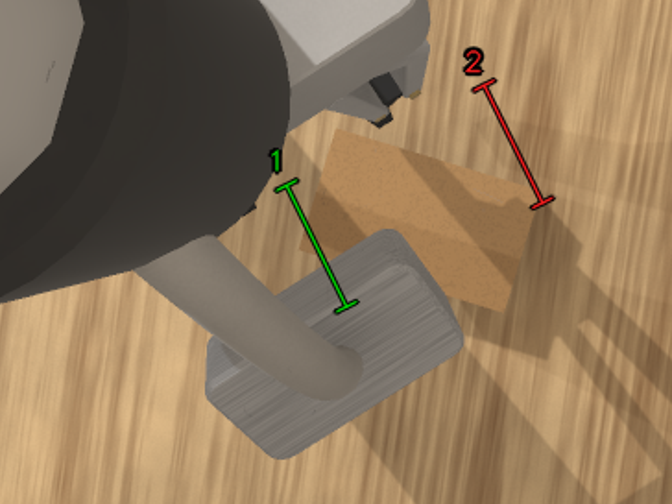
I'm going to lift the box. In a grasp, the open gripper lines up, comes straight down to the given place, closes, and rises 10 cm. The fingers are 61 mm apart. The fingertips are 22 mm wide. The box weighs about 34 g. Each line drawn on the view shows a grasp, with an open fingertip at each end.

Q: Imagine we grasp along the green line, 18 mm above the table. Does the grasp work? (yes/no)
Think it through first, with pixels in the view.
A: Open fingertips: (286, 185) and (346, 306)
Way in: clear.
The fingers overlap it by 8 mm from their tips.
They meet a corner or a slope.
That's too steep for friction to hold.
Answer: no
